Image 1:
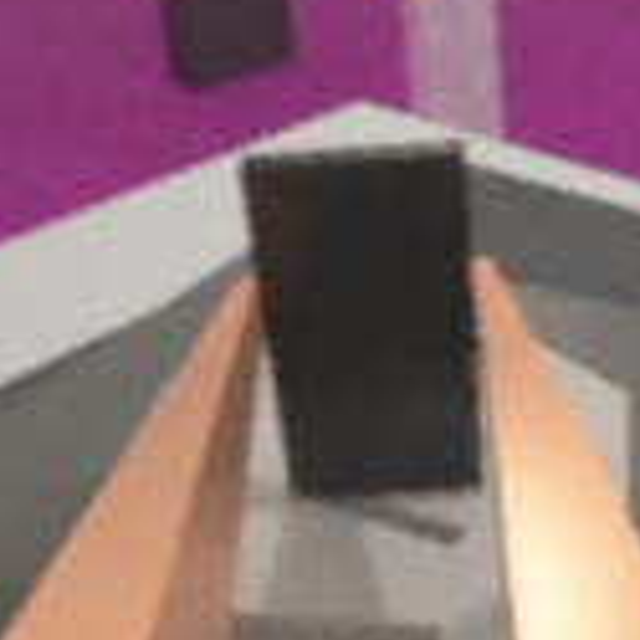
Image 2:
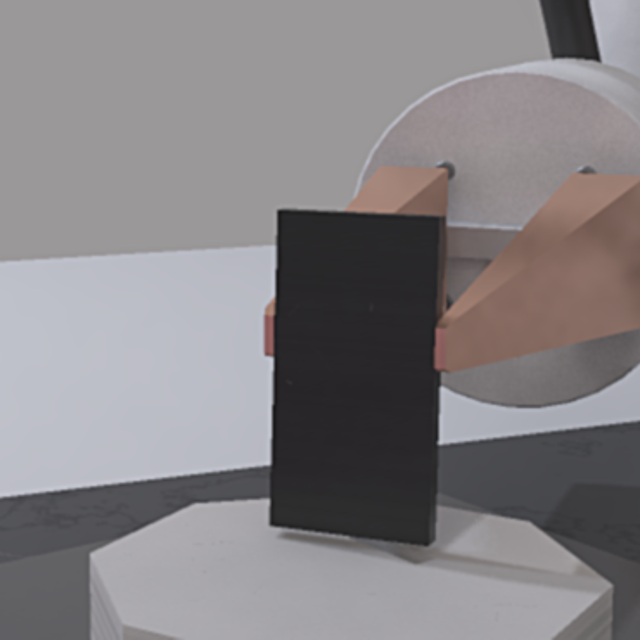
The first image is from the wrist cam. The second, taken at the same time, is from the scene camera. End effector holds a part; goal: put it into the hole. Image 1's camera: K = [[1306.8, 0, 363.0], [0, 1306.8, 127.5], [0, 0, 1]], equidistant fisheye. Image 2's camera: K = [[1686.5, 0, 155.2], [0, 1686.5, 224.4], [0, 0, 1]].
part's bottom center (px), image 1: (388, 487)
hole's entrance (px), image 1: (375, 511)
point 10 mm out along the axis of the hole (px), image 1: (369, 458)
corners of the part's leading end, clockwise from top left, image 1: (292, 483), (484, 471), (485, 489), (291, 501)
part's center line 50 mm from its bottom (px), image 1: (356, 202)
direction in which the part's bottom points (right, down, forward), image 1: [0.09, 0.90, 0.43]
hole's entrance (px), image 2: (368, 538)
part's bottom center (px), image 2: (351, 534)
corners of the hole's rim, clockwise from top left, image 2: (305, 519), (325, 515), (435, 559), (415, 564)
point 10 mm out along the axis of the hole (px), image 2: (368, 484)
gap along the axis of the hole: 2 mm
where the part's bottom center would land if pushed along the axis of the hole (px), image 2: (351, 543)
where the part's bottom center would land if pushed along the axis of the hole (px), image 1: (389, 495)

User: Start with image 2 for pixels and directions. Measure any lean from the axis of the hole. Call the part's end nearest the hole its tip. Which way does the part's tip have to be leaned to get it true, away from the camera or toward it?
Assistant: Away

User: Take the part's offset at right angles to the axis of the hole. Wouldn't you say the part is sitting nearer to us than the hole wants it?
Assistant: Yes

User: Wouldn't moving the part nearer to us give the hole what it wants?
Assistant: No

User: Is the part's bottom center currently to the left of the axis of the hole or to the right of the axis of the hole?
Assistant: left

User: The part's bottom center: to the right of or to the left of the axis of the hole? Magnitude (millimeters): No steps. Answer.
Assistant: left, 3 mm

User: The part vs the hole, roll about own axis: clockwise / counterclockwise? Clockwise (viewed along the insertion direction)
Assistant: counterclockwise

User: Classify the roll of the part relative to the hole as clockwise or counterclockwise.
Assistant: counterclockwise

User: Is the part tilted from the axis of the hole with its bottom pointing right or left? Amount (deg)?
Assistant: left, 1°

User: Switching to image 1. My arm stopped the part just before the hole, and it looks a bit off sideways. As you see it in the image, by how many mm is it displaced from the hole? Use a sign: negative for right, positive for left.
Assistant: -2 mm

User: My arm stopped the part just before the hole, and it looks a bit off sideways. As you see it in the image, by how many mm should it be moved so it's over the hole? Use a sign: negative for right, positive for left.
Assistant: +2 mm
